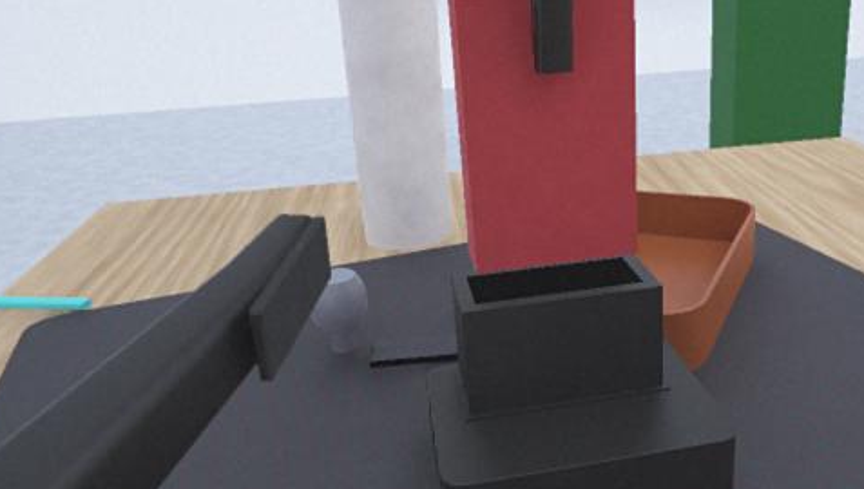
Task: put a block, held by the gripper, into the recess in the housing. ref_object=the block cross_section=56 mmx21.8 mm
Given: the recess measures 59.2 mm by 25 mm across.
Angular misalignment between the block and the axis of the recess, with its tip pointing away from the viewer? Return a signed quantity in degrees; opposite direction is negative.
0.0
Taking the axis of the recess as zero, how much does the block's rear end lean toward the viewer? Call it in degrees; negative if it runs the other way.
0.0
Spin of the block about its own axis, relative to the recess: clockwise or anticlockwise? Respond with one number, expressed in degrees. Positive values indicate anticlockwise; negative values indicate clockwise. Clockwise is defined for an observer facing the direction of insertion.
0.0
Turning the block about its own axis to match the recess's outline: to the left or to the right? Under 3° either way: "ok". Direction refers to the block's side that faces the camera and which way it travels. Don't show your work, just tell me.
ok
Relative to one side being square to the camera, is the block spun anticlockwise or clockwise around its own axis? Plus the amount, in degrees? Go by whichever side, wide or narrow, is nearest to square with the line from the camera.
11.7° anticlockwise
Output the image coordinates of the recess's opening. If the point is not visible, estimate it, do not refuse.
x=552, y=279
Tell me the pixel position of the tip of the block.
x=551, y=252
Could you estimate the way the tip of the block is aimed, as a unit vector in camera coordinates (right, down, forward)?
[0.05, 0.94, 0.33]
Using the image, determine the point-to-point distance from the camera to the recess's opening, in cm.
28.8 cm
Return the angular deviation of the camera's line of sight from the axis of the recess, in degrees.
66.9
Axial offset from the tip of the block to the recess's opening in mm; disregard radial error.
10.2 mm
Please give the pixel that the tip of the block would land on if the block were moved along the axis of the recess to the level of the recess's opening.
x=552, y=279
